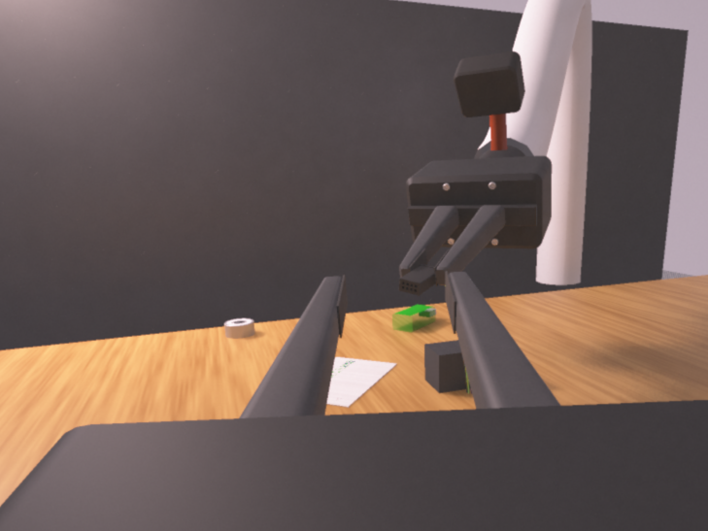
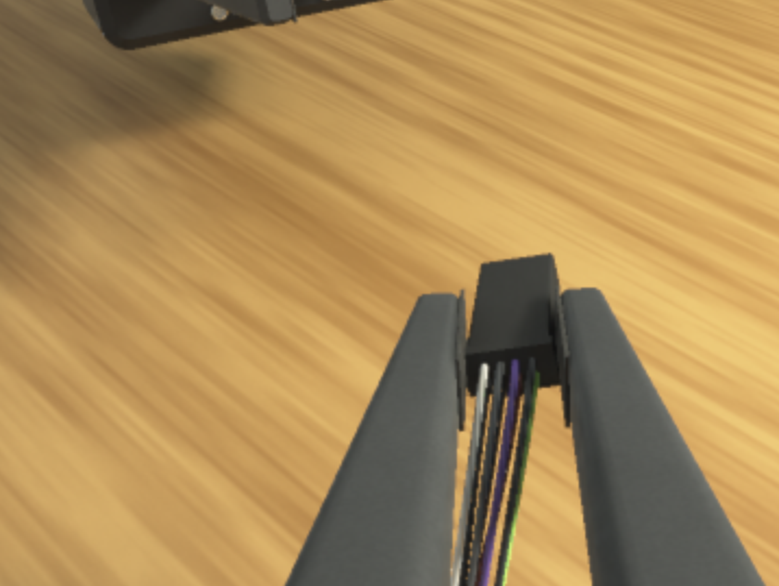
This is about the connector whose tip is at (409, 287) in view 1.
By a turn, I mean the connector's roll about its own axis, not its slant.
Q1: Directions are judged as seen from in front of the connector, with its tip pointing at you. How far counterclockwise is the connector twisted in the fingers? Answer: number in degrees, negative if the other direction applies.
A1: -10
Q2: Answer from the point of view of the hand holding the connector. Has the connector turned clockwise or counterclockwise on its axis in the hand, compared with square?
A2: Counterclockwise
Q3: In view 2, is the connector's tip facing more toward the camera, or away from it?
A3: Away
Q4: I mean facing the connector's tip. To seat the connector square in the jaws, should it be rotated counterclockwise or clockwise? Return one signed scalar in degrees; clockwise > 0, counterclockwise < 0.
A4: -10
